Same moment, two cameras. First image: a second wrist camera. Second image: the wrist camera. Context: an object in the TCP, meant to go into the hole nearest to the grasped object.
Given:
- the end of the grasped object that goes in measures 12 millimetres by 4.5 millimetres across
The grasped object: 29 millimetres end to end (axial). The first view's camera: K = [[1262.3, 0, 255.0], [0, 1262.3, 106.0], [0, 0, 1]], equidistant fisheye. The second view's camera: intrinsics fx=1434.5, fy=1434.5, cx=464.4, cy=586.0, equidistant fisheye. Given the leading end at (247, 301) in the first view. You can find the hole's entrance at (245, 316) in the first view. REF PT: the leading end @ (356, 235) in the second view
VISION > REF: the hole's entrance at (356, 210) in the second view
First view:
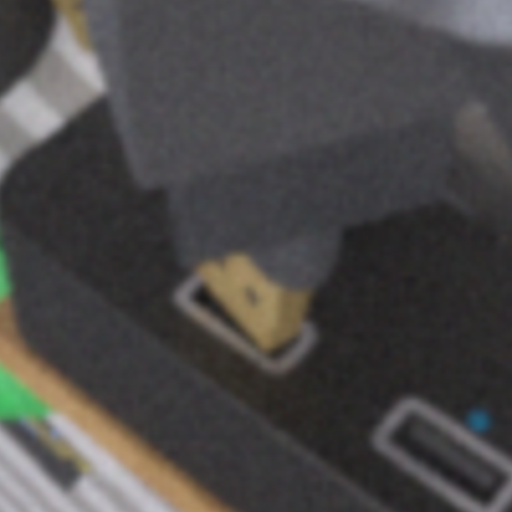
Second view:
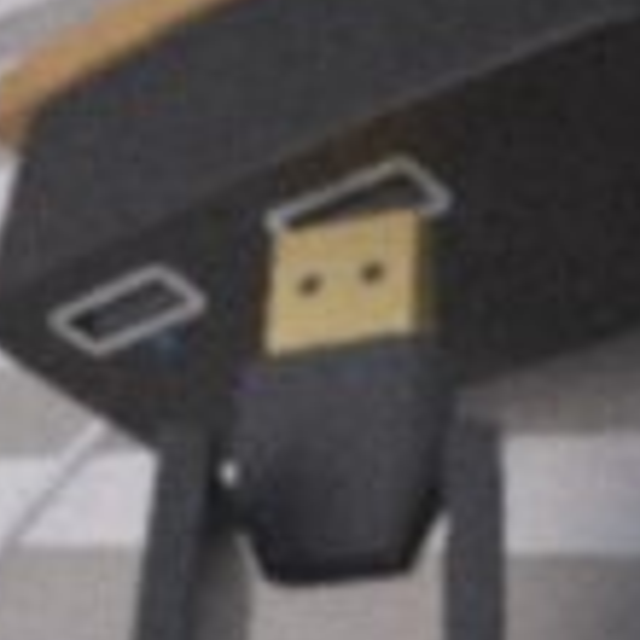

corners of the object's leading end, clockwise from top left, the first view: (195, 270), (230, 252), (301, 332), (265, 352)
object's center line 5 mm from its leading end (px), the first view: (253, 272)
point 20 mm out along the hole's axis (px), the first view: (254, 192)
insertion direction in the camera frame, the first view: [-0.05, 0.69, 0.72]
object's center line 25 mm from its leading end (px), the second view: (338, 519)
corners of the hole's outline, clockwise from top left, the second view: (277, 220), (403, 166), (438, 201), (313, 252)
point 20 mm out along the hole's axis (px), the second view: (342, 418)
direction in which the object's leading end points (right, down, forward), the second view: [0.02, -0.93, 0.37]
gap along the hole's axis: 2.5 mm
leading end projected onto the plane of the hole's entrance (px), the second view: (357, 211)
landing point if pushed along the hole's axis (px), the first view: (246, 315)
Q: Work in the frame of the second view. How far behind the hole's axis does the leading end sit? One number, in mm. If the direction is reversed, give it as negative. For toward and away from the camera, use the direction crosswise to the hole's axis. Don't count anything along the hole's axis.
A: 0.1
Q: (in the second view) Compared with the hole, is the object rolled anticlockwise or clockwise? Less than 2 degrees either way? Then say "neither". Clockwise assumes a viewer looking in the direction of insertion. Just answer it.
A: clockwise
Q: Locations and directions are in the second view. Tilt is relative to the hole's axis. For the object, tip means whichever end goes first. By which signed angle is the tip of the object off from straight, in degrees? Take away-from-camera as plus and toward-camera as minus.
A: -3.9°
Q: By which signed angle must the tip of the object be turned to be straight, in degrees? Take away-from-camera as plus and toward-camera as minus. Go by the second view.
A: +3.9°
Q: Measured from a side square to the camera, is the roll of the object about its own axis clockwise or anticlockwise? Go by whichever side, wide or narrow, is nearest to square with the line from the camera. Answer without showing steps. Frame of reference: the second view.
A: anticlockwise
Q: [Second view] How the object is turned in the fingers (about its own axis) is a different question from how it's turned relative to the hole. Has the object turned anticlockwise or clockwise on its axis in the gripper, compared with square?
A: anticlockwise
